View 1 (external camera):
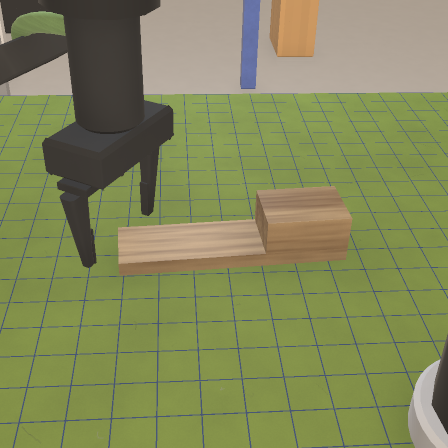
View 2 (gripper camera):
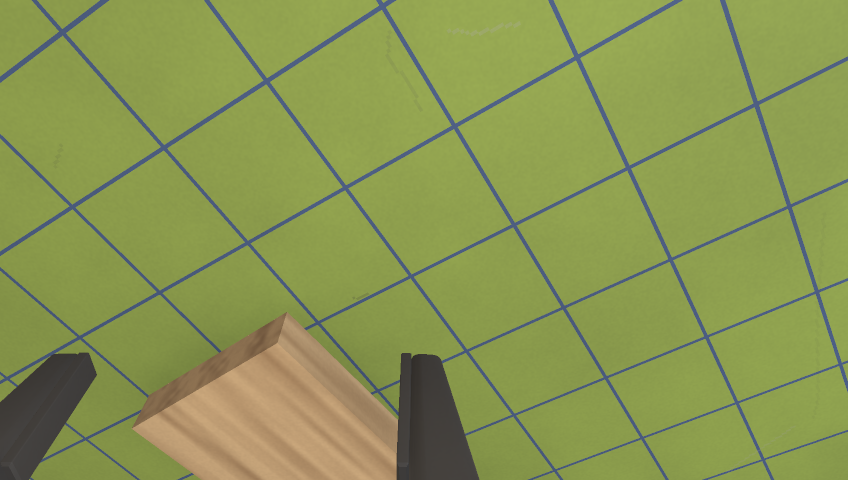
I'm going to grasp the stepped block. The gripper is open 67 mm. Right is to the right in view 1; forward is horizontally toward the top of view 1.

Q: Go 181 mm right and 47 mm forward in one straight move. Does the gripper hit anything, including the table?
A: Yes
